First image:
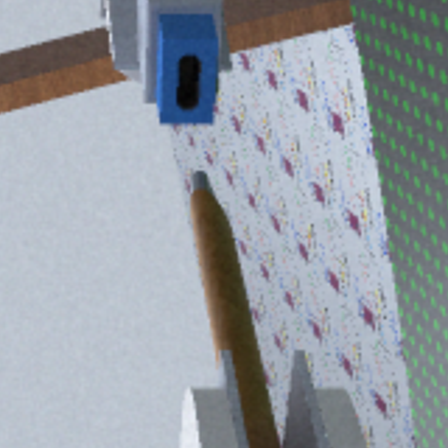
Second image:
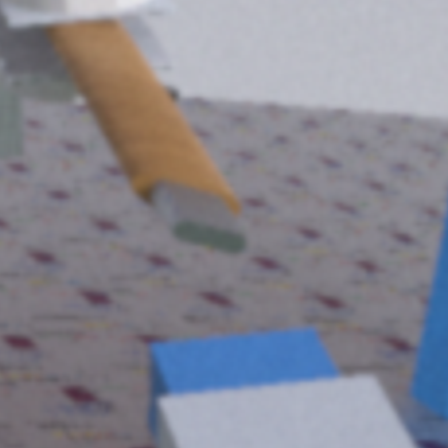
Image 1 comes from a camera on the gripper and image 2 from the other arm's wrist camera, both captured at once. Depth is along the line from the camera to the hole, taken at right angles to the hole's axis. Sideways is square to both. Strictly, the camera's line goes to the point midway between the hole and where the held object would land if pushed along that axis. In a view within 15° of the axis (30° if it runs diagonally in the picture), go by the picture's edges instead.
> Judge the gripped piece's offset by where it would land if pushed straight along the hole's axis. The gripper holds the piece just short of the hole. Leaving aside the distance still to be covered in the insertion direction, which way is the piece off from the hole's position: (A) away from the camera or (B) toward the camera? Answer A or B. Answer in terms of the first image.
A

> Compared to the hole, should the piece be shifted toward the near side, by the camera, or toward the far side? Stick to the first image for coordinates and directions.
Toward the near side, 4 mm.

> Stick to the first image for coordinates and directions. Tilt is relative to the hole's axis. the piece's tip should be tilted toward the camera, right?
yes

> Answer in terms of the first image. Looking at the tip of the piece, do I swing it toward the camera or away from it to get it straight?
Toward

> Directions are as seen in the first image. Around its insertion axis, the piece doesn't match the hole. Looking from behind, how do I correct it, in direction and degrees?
Clockwise by 22°

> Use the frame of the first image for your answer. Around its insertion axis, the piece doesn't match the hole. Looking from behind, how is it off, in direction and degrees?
Counter-clockwise by 22°

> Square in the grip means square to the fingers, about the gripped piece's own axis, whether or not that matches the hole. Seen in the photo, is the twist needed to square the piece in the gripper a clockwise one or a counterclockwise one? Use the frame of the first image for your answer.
It's a clockwise twist.
